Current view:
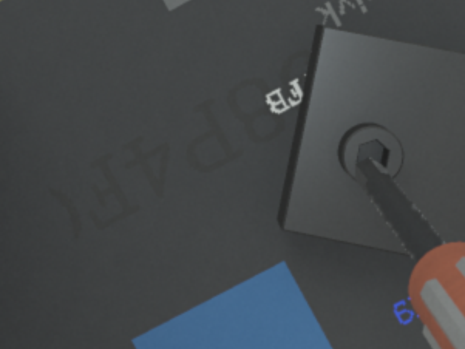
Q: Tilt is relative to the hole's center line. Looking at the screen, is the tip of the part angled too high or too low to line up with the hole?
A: Too high

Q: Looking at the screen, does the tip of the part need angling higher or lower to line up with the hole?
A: Lower

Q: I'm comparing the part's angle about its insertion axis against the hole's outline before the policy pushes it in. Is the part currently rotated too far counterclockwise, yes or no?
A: Yes.

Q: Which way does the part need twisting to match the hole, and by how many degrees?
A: Clockwise, 10°

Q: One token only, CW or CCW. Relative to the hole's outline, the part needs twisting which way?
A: CW

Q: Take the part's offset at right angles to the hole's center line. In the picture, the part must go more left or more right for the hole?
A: More right

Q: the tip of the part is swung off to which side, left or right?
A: left

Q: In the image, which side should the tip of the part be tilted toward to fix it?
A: Right

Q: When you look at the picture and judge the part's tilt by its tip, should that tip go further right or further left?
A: The tip should go further right.

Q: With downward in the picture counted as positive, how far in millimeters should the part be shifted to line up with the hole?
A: -2.4 mm

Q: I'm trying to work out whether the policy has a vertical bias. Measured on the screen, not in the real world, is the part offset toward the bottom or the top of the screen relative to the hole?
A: Bottom

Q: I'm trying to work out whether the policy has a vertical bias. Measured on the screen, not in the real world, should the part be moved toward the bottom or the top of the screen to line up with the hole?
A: Top
